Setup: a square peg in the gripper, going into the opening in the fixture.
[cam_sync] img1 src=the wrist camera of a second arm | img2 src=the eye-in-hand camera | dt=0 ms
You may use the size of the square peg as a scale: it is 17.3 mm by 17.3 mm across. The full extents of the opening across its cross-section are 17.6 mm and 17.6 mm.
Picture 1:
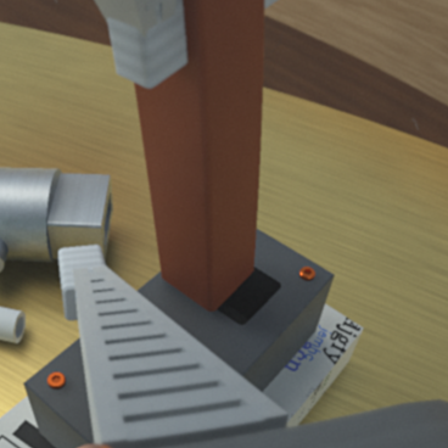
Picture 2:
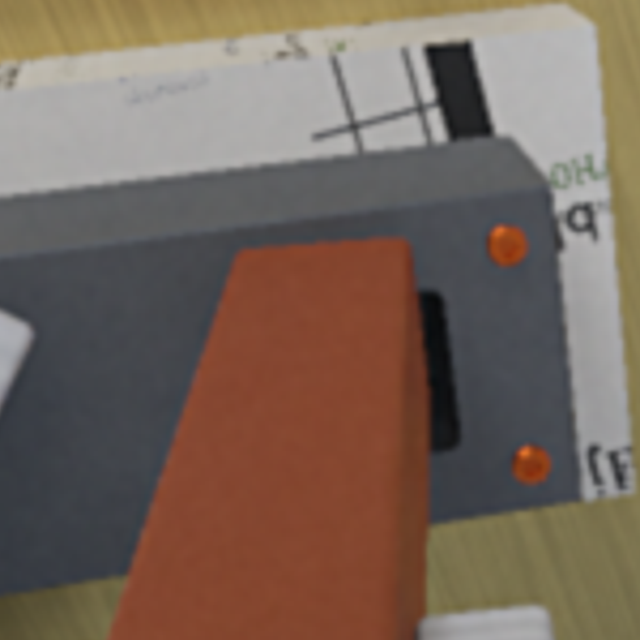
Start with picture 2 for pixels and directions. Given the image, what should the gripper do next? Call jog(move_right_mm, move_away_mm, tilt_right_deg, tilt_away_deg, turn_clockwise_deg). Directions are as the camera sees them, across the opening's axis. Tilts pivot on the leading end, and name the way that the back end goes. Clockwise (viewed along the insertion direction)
jog(1.8, 7.4, 8, 1, -1)
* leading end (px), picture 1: (207,272)
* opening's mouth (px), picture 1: (235,287)
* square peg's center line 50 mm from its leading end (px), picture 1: (201,117)
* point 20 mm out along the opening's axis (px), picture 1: (244,230)
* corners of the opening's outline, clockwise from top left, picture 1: (186,289), (229,251), (283,284), (242,327)
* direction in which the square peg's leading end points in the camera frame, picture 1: [0.14, 0.62, 0.77]
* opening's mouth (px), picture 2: (369,382)
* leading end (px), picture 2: (333,328)
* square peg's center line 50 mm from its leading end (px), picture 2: (303,529)
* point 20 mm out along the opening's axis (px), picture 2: (391,449)
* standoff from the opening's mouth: 2.7 mm
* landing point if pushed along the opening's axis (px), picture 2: (331,320)
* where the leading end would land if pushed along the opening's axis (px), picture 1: (207,279)

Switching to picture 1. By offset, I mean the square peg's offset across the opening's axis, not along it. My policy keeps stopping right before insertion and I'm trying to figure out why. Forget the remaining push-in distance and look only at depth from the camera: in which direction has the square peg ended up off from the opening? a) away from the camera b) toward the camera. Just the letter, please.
a

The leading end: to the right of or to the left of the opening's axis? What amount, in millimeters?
left, 7.4 mm

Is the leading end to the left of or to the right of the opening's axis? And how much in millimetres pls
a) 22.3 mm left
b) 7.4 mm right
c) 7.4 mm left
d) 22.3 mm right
c
